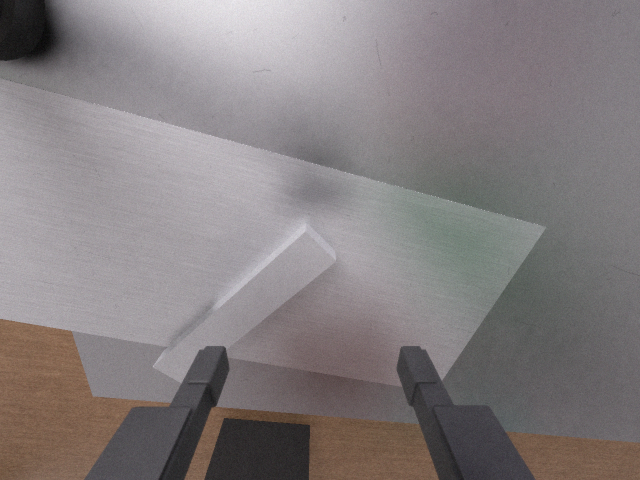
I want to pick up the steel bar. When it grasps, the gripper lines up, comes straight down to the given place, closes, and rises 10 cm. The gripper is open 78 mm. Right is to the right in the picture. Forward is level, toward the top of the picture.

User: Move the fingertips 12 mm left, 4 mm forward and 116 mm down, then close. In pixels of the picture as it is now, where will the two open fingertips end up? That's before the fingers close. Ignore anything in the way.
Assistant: (257, 244) and (345, 244)

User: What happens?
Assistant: It slips out as the fingers close.

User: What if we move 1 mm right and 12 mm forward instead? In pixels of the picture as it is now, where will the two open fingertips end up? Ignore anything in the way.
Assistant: (227, 337) and (405, 337)

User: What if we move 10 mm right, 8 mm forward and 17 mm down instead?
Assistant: (256, 318) and (409, 319)

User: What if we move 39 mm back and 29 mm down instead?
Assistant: (252, 363) and (376, 363)

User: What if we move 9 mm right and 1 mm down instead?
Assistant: (249, 355) and (416, 355)
